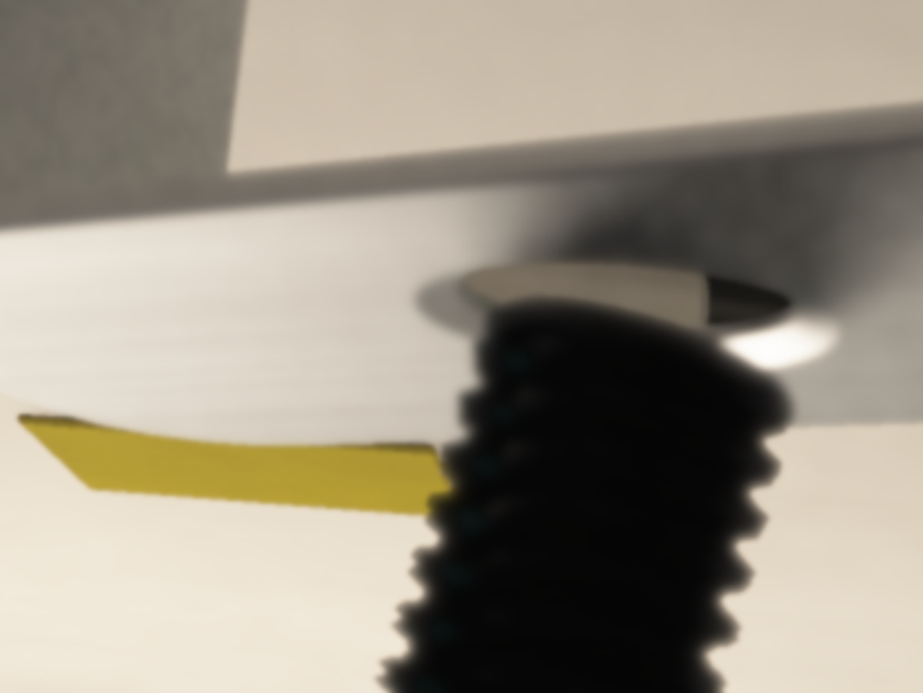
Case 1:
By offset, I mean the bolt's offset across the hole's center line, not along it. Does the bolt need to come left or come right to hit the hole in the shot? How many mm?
Left, 1 mm

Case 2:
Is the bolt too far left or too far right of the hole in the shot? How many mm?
Right, 1 mm

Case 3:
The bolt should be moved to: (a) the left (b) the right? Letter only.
a

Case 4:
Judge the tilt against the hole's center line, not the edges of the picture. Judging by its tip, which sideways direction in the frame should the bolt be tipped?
Left

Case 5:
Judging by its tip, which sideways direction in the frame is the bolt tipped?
Right

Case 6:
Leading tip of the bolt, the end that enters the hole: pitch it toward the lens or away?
Toward the lens

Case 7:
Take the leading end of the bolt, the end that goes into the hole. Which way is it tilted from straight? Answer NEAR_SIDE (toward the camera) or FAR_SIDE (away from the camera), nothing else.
FAR_SIDE
